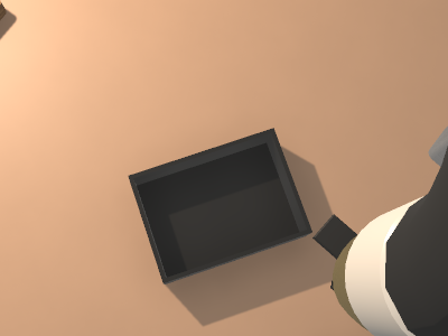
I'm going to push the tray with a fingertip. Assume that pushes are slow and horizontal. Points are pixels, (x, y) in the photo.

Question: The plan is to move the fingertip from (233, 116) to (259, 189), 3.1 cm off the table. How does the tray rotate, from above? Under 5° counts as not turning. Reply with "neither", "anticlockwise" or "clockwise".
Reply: clockwise
